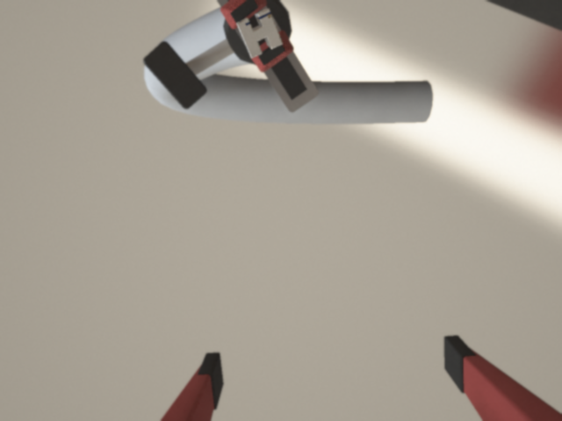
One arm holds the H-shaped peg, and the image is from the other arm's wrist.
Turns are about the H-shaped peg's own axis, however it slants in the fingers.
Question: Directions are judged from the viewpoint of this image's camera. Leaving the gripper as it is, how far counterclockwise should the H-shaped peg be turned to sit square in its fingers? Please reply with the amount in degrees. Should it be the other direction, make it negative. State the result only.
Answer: 11
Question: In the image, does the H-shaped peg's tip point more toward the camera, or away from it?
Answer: toward
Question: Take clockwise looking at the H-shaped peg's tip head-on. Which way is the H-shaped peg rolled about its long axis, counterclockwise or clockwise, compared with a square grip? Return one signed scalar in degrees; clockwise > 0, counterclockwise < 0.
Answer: 11
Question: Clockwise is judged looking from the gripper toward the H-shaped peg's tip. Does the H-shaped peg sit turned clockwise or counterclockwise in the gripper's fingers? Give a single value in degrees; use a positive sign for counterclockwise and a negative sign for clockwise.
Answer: 11
